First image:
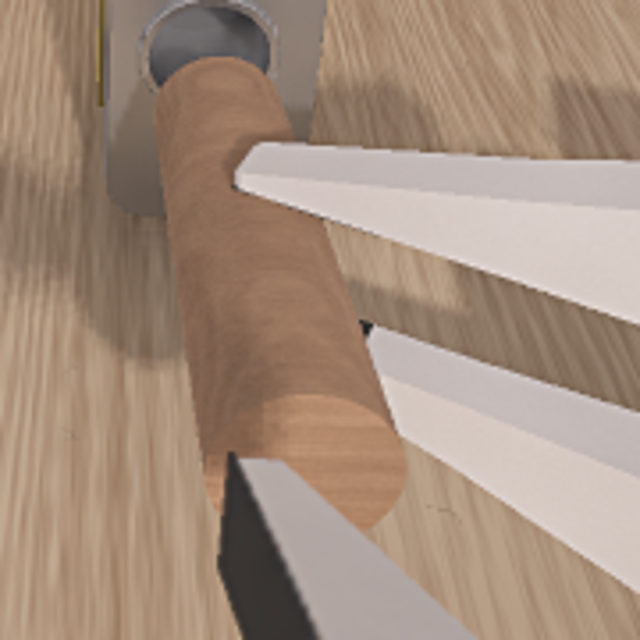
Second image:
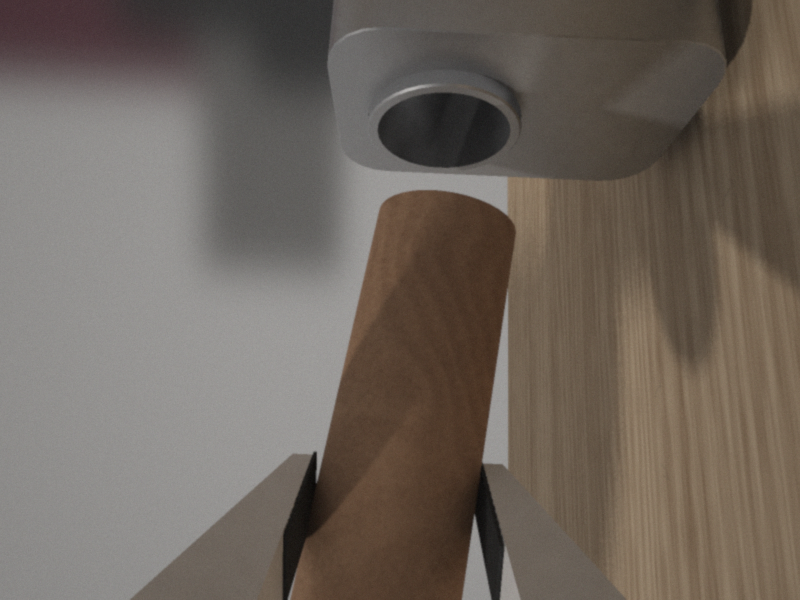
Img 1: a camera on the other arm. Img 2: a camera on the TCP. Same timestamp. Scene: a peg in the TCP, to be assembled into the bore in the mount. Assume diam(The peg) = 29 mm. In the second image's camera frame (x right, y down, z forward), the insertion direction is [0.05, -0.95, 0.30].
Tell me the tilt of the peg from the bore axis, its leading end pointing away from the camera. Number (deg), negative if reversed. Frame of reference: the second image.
1.3
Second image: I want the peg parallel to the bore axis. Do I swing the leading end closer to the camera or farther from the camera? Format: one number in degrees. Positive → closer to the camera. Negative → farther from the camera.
1.3
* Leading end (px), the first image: (217, 114)
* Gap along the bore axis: 22.0 mm
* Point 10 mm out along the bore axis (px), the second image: (442, 174)
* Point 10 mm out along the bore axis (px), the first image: (212, 81)
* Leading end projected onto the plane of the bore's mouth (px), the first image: (209, 62)
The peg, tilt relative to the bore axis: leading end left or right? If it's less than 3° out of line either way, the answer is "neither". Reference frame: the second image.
Right
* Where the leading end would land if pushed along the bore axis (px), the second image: (449, 134)
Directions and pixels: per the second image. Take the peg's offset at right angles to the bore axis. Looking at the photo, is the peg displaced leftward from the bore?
No
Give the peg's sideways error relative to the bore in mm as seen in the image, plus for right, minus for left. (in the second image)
+1.2 mm
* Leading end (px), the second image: (446, 225)
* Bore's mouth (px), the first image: (209, 58)
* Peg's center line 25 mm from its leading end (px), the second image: (425, 338)
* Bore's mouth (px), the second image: (443, 134)
